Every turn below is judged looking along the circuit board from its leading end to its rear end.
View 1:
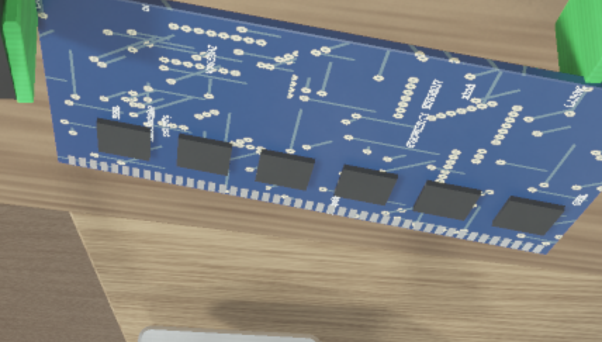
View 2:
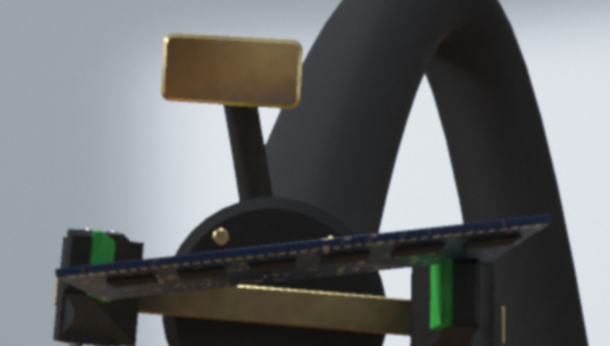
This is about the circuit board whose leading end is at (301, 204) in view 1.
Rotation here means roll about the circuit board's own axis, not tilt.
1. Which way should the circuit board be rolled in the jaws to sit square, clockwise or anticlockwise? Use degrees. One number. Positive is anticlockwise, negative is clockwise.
-11
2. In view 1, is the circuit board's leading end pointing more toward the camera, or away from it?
away
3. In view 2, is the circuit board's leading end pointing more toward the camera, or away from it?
toward
